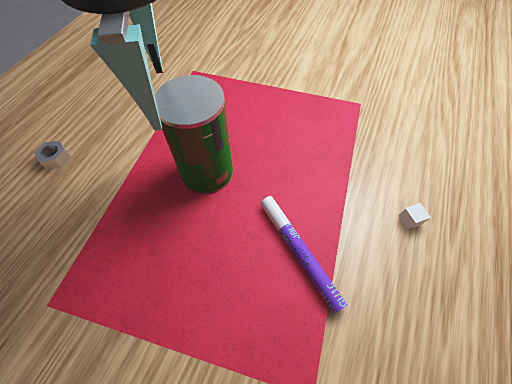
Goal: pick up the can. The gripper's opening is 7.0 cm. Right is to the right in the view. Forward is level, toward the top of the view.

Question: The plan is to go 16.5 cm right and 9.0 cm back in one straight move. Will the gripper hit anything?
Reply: No.
